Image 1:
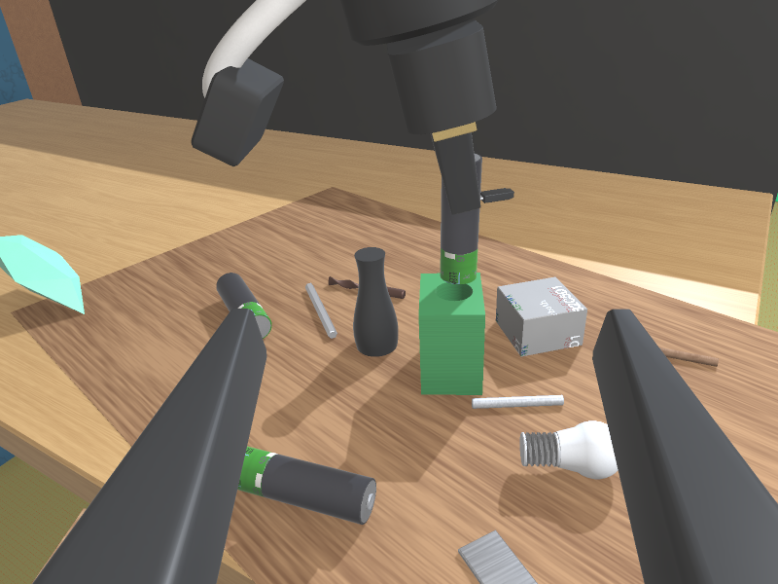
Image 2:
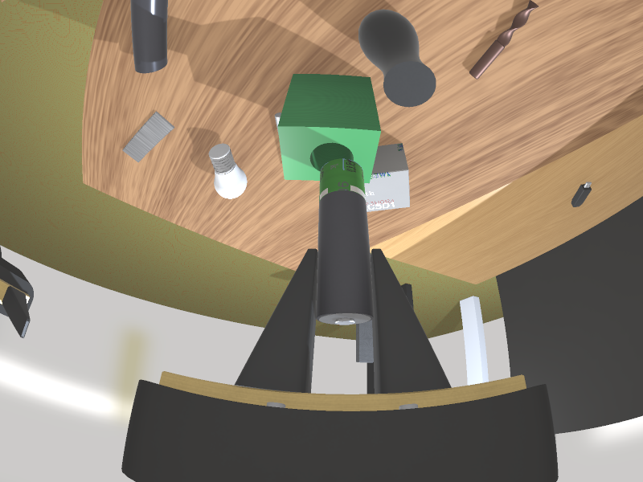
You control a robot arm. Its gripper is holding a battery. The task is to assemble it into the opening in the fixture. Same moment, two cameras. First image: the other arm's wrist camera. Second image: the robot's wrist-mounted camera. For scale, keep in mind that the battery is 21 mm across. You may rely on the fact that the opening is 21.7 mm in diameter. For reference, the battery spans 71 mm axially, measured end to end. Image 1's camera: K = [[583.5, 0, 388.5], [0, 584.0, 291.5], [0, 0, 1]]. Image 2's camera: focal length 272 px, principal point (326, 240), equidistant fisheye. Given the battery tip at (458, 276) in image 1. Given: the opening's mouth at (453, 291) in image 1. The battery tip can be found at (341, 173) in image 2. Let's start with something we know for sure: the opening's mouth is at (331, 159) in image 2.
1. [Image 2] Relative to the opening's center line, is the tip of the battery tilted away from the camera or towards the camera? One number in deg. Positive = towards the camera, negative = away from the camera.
1
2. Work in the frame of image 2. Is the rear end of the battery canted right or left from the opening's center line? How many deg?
1° right
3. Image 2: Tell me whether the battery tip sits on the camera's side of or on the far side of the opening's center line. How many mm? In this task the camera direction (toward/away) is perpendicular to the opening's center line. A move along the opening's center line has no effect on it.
2.8 mm to the far side
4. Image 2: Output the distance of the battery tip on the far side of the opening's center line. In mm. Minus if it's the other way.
2.8
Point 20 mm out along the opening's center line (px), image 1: (454, 260)
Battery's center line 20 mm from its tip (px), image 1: (459, 244)
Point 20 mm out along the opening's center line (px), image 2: (330, 189)
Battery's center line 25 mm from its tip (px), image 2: (342, 215)
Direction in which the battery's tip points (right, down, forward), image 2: [0.01, -0.88, 0.48]
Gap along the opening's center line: 7.0 mm
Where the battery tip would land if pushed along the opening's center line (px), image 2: (341, 163)
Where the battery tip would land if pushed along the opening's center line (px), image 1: (458, 286)
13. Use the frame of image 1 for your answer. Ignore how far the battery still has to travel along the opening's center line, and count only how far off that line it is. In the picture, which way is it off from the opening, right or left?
right
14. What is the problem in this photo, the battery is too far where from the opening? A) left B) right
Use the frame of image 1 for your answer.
B
